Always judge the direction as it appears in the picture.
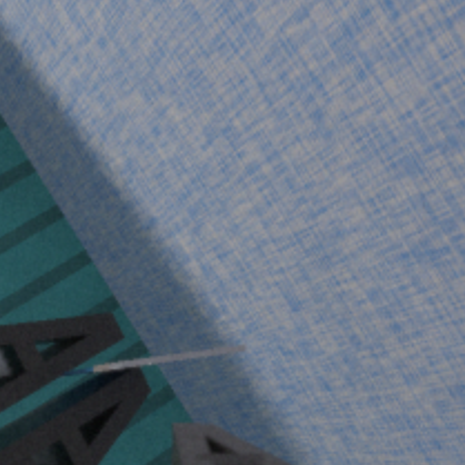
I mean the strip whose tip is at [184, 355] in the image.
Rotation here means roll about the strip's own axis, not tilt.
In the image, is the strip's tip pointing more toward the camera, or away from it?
Toward
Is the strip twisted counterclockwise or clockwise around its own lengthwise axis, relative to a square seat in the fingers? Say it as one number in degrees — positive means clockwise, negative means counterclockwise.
+20
